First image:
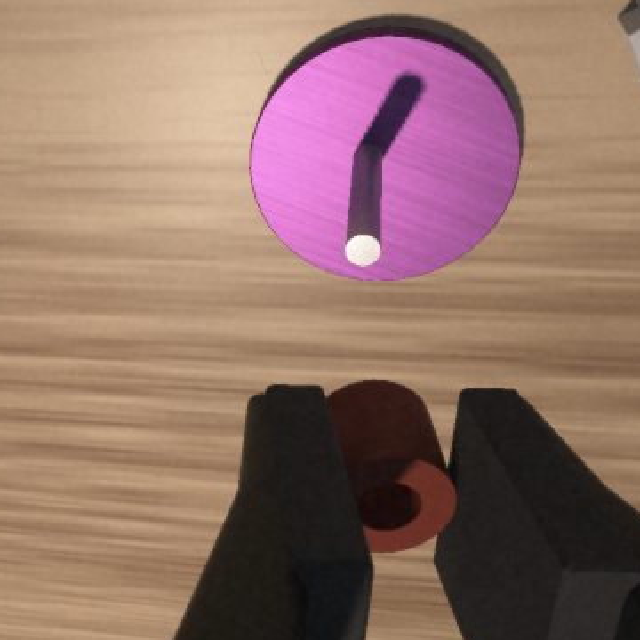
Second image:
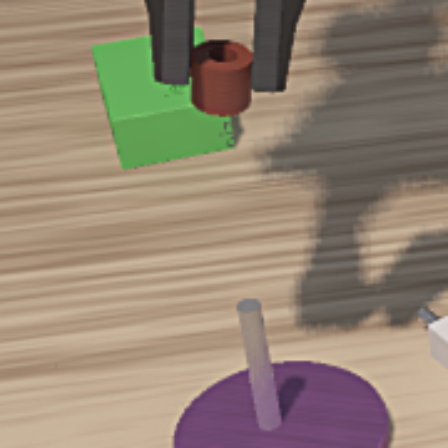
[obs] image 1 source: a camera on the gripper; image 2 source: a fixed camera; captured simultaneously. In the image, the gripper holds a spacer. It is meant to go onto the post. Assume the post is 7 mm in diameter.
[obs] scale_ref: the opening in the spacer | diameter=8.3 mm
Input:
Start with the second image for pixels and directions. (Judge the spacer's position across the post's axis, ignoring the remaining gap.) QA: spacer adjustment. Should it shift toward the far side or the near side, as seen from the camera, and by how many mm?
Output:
Near side, 9 mm
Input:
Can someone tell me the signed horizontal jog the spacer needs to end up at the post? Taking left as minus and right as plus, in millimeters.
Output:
-2 mm
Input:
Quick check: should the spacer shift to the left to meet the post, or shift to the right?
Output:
It should shift to the left.
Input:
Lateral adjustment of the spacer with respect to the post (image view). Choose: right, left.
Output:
Left
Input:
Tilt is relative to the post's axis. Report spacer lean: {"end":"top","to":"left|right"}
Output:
{"end":"top","to":"right"}
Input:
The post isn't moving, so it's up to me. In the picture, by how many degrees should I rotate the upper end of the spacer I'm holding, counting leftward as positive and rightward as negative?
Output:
10°
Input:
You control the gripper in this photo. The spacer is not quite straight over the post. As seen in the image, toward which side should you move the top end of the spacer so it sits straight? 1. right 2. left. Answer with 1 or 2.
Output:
2
